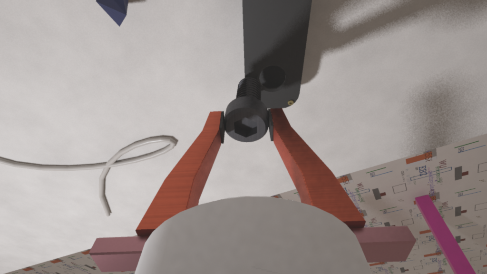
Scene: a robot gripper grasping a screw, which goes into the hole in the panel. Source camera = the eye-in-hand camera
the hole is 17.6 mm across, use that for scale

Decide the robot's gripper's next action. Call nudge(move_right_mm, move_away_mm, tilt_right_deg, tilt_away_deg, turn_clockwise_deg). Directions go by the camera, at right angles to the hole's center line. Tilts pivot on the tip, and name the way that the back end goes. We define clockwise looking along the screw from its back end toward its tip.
nudge(15.5, -3.2, 3, 0, 0)
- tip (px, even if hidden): [249, 87]
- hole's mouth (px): [272, 78]
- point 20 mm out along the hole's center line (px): [274, 95]
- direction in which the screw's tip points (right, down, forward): [0.07, -0.67, 0.74]
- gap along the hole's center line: 3.2 mm
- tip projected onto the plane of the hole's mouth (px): [249, 84]
